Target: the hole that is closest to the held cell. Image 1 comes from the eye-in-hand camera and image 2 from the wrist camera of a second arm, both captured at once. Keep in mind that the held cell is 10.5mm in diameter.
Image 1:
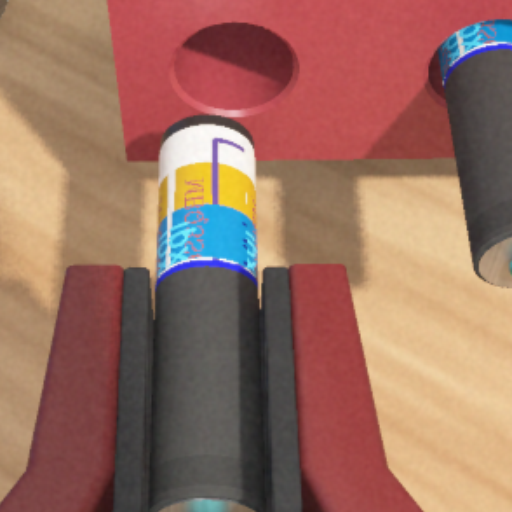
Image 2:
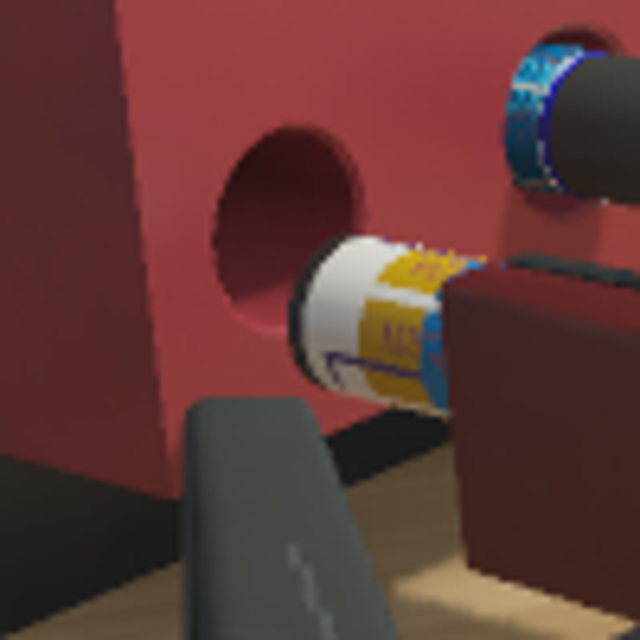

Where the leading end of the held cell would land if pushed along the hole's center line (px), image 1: [207, 95]
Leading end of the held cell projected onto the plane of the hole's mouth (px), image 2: [263, 295]
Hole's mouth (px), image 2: [290, 230]
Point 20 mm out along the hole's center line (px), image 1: [236, 214]
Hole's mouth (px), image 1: [234, 72]
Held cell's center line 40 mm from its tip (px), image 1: [206, 478]

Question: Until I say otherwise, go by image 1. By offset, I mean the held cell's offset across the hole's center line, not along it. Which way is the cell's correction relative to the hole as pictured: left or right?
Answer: Right

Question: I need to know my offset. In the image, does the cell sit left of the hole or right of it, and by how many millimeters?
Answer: Left of it, 3.1 mm
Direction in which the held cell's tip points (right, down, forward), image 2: [-0.66, -0.07, 0.75]

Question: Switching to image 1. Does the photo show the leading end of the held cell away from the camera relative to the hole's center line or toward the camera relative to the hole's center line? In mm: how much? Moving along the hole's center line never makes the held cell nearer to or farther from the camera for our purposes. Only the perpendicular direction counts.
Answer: Away, 3.7 mm
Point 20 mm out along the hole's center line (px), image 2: [504, 274]
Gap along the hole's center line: 7.3 mm
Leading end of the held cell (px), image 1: [207, 144]
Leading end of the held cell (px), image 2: [339, 311]
